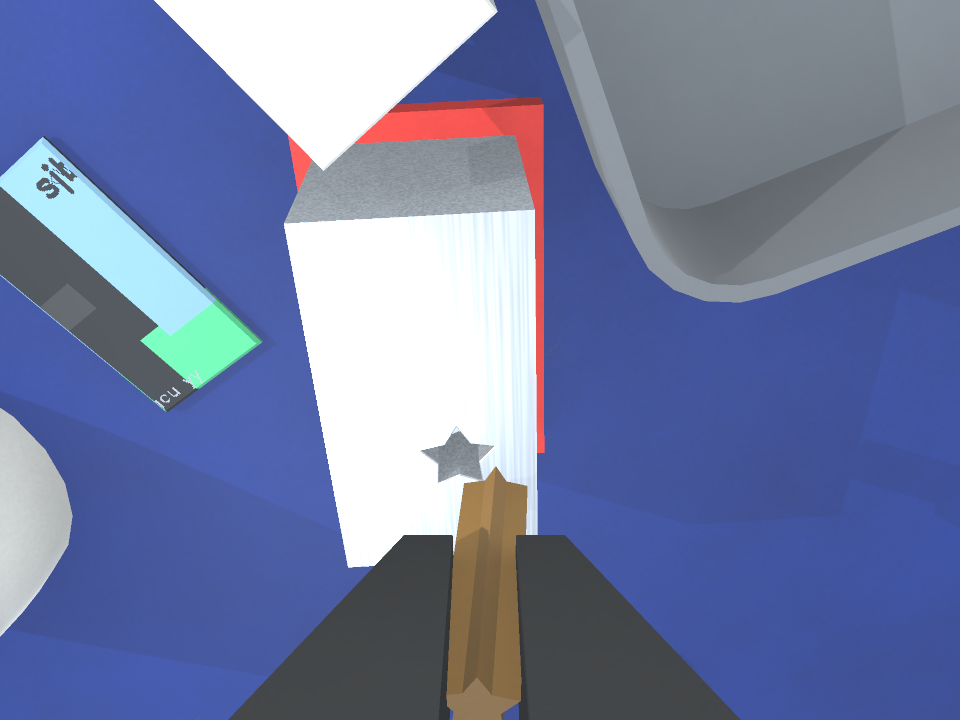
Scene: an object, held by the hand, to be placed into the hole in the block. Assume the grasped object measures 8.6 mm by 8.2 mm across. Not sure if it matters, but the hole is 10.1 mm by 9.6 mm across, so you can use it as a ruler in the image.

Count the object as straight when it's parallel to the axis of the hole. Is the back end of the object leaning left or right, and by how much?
Left, 6°
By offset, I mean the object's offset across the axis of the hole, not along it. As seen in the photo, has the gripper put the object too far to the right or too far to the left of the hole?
It has put it too far to the right.
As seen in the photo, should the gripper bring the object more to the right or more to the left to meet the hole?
It should bring it more to the left.
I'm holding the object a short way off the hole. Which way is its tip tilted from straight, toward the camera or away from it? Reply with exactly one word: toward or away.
away
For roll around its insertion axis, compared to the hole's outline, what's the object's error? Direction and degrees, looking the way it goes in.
Clockwise 2°
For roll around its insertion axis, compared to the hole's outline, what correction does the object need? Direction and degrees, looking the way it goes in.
Counterclockwise 2°
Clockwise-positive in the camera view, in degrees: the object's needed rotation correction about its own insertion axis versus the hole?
-2°
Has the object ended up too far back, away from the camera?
Yes
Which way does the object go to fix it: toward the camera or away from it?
Toward the camera, 3.3 mm.
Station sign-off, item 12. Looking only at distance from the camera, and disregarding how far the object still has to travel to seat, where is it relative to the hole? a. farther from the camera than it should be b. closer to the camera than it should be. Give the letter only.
a
